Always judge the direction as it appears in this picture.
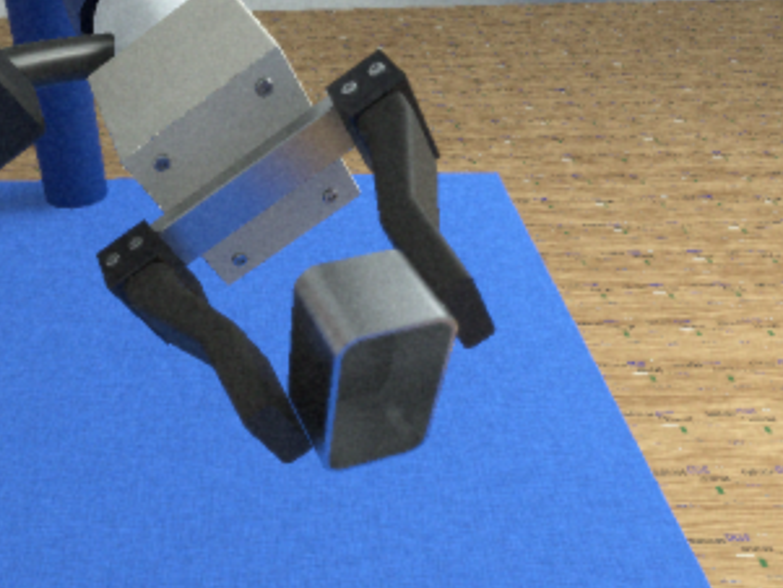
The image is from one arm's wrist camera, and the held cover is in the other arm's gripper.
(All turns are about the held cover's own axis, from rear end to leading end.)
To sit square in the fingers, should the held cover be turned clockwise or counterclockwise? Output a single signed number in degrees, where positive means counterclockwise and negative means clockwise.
31

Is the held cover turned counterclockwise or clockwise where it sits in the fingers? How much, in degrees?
Clockwise, 31 degrees

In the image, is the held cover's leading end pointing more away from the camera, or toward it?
Toward
